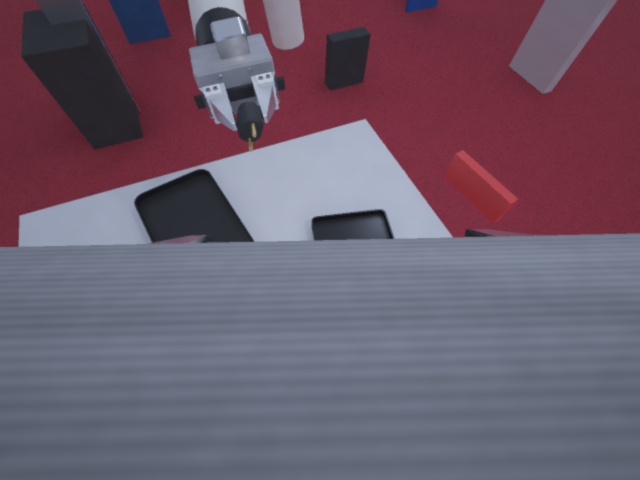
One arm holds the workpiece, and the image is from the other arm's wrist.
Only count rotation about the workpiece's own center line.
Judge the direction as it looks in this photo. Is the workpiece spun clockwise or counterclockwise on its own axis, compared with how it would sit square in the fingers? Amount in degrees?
21.8° clockwise
